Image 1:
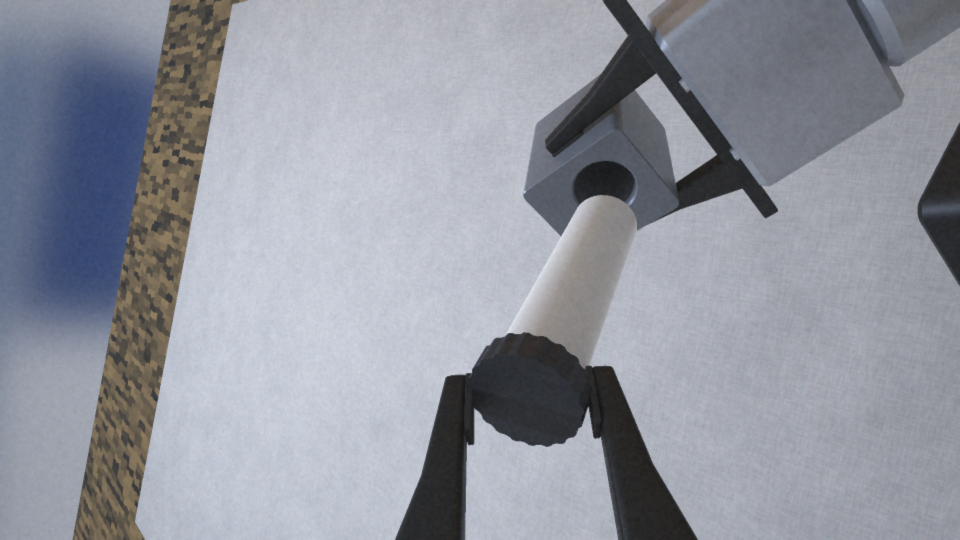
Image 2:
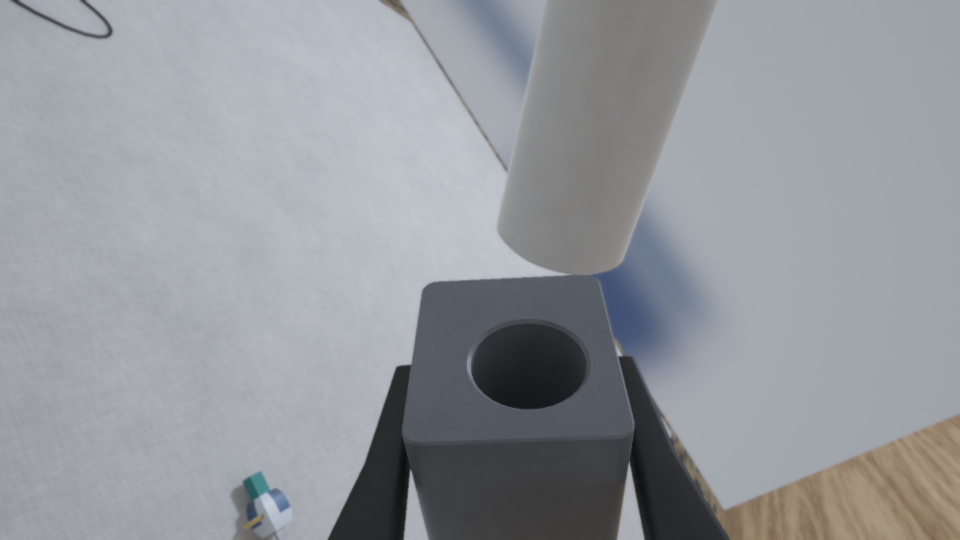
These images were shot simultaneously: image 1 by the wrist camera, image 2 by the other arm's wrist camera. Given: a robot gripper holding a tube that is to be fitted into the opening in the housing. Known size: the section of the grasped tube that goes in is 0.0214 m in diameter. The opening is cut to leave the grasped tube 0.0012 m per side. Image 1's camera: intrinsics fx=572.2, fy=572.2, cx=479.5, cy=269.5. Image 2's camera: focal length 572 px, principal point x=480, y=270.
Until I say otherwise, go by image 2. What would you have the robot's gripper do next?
Tilt the tube's back end 14 degrees left and 6 degrees to the near side, pivoting on its tip. Move the tube 5.7 mm left and 3.5 mm to the far side. Then push it straight in.
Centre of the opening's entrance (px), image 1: x=604, y=189
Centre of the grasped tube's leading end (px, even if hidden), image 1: x=605, y=223
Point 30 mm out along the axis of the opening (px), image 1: x=605, y=235
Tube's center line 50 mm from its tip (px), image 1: x=567, y=305
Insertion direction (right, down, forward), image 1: [0.15, -0.64, 0.75]
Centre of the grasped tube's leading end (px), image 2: x=558, y=241
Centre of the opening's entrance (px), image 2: x=528, y=360
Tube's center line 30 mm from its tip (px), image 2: x=613, y=54
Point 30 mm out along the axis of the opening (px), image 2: x=524, y=240
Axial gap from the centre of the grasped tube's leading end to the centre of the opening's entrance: 32.1 mm
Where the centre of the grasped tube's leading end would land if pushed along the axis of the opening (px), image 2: x=556, y=374
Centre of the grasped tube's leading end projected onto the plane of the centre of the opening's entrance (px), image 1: x=604, y=174
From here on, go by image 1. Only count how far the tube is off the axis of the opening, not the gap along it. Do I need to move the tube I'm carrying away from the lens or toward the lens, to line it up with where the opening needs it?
I need to move it away from the lens.
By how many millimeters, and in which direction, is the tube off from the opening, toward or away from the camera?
6.7 mm toward the camera
